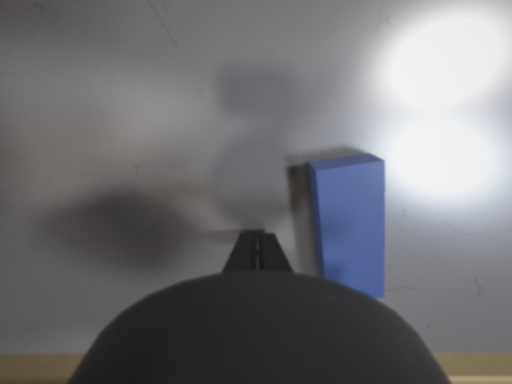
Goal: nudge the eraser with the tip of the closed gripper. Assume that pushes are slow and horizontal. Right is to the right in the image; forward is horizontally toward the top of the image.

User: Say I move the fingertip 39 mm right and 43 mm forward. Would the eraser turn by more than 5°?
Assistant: Yes.
